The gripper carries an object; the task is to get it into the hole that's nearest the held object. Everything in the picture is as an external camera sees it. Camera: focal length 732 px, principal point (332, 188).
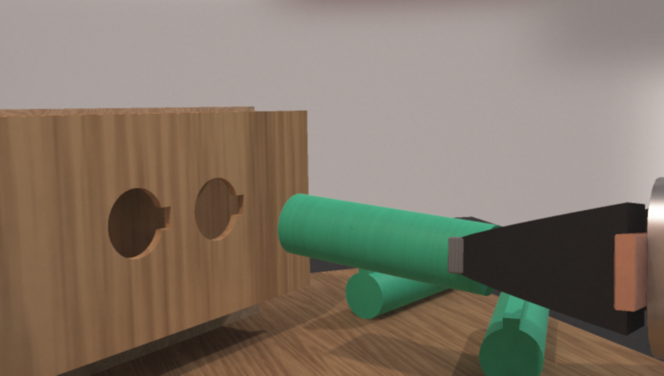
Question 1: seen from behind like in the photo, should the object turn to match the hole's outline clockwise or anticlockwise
anticlockwise
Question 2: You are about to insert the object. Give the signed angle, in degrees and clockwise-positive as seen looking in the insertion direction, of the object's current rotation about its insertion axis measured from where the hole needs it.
+8°
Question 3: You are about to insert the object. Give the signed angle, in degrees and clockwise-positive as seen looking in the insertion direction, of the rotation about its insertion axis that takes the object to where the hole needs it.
-8°
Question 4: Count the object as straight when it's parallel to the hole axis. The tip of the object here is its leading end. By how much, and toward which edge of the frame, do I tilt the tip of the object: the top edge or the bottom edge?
4° toward the bottom edge
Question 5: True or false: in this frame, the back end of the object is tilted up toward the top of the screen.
False
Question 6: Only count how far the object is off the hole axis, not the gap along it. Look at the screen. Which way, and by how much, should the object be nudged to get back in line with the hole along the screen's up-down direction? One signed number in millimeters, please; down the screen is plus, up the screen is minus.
-3.4 mm
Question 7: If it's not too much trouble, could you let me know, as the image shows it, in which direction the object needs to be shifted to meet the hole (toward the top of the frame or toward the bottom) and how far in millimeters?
Toward the top of the frame, 3.4 mm
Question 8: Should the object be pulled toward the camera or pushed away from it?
pulled
